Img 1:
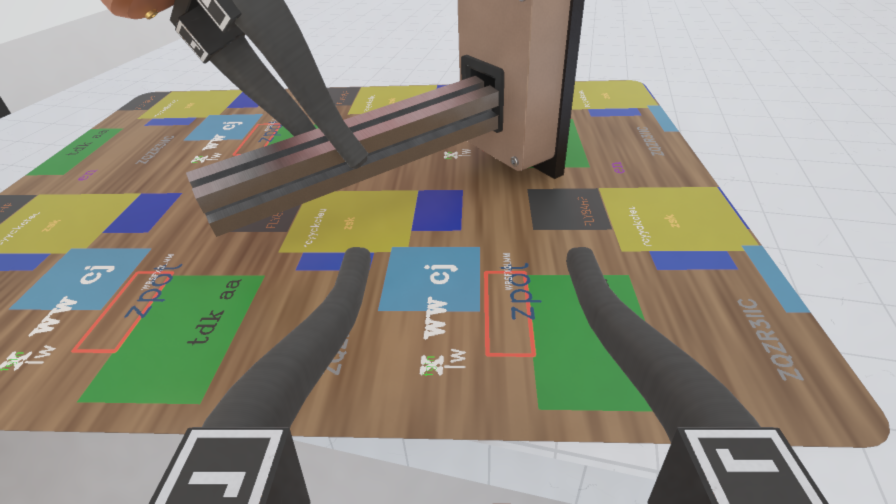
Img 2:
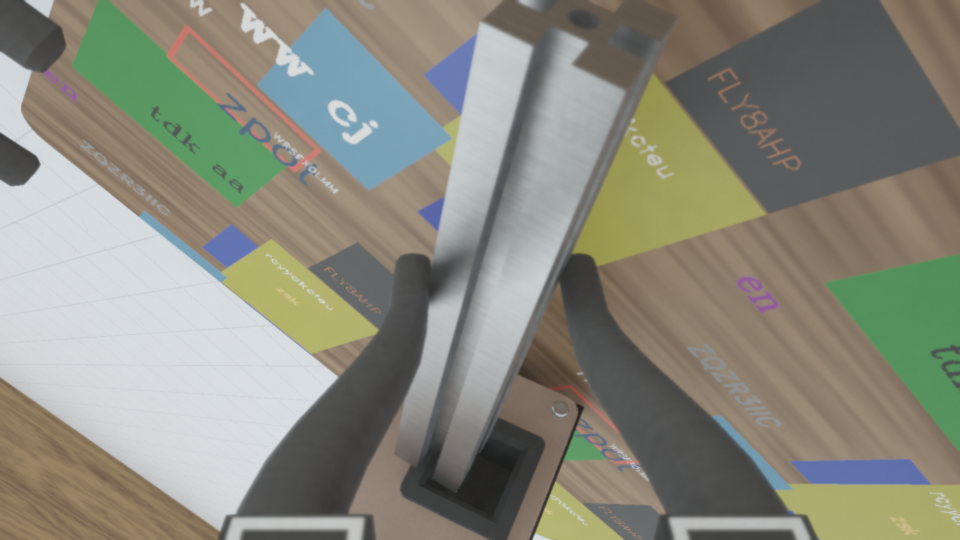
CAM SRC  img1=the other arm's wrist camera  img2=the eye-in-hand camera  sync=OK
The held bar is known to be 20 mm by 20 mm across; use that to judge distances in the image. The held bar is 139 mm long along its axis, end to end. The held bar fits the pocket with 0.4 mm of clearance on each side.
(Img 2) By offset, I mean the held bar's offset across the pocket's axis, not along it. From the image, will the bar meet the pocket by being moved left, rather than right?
No
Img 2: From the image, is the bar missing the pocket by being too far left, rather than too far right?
Yes
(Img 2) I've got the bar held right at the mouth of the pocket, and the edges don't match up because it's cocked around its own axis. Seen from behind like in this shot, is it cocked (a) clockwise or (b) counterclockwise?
a
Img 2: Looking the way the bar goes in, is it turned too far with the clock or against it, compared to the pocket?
With it
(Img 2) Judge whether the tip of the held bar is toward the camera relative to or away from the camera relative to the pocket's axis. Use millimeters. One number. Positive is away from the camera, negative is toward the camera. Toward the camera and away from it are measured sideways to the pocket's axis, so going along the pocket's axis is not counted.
3.0
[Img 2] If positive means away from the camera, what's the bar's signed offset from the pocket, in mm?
+3.0 mm
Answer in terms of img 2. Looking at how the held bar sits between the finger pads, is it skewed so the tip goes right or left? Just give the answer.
Left
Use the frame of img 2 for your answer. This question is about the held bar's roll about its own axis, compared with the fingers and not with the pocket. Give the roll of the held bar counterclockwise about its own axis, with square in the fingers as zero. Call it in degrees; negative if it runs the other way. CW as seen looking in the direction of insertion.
-30
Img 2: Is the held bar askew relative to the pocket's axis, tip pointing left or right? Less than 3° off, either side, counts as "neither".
Left
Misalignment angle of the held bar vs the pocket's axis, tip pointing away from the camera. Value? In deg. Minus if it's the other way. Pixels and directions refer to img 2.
-3
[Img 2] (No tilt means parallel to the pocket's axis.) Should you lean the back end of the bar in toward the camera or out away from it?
toward
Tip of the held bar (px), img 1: (486, 102)
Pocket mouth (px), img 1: (480, 94)
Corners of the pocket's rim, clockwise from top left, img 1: (467, 68), (492, 79), (492, 119), (468, 107)
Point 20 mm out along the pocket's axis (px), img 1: (448, 104)
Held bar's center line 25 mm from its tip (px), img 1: (443, 117)
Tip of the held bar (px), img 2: (442, 444)
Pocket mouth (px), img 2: (474, 464)
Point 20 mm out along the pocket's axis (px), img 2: (480, 438)
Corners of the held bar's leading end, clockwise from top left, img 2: (431, 399), (490, 435), (455, 493), (393, 454)
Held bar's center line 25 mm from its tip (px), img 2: (455, 405)
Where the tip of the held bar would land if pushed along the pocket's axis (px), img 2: (442, 449)
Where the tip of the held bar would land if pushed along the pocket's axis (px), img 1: (492, 100)
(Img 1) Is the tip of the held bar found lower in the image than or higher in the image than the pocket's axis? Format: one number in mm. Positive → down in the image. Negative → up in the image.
4.7
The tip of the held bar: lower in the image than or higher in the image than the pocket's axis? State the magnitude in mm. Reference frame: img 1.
4.7 mm lower
